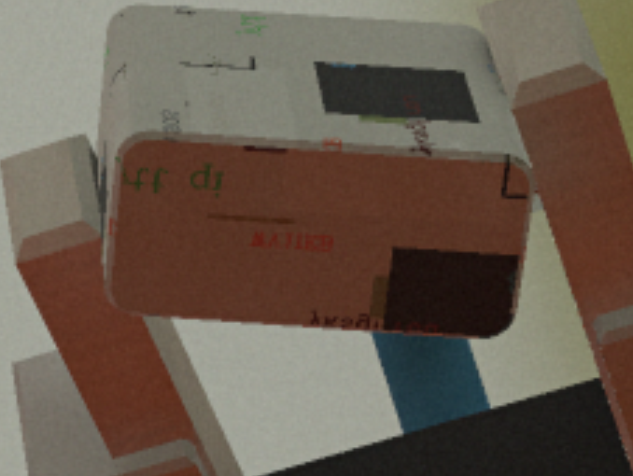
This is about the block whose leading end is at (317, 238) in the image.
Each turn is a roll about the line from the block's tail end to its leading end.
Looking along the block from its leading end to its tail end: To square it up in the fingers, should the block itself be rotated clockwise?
no
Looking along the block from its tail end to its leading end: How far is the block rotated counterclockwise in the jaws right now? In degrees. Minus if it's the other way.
24
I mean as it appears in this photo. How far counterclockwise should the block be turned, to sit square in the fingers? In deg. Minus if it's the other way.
24
